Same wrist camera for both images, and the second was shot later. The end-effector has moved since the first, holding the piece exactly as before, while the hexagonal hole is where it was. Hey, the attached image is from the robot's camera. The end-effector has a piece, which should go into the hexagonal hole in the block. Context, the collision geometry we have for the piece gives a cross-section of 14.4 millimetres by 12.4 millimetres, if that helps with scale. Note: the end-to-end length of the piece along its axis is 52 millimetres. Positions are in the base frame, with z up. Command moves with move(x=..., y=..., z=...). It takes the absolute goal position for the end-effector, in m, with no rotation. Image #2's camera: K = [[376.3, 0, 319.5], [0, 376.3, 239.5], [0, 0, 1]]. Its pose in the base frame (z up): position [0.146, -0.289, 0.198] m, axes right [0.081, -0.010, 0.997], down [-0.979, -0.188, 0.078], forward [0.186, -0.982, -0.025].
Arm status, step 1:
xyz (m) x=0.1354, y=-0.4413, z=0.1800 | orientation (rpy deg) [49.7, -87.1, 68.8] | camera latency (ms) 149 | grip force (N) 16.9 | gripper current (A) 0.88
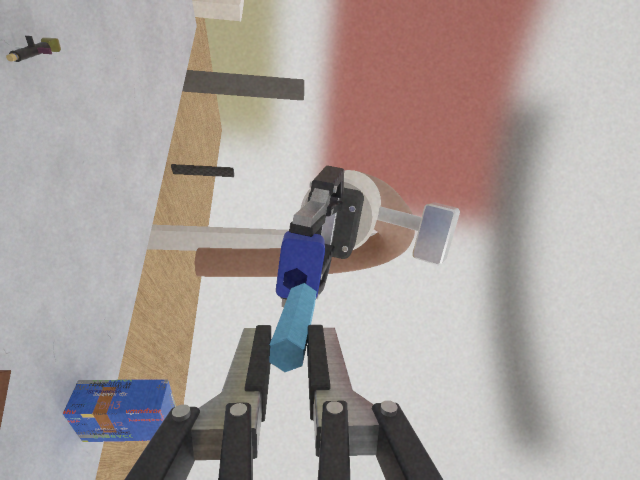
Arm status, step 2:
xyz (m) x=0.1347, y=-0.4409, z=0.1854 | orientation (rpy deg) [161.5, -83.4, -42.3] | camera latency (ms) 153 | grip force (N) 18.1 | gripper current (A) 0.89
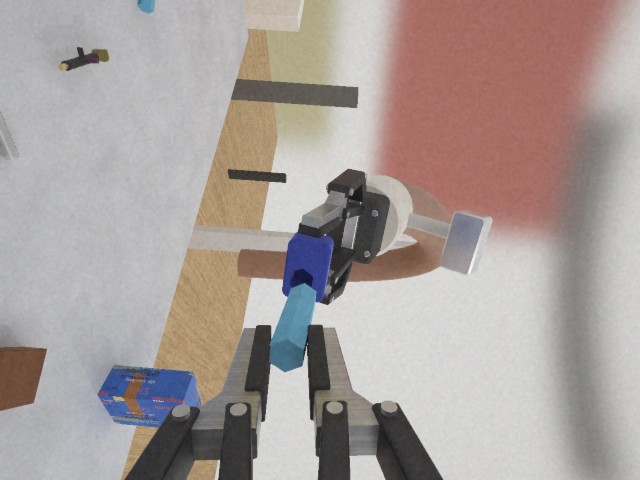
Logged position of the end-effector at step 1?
x=0.1354, y=-0.4413, z=0.1800

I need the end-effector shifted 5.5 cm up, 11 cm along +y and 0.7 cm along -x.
move(x=0.1277, y=-0.3309, z=0.2404)
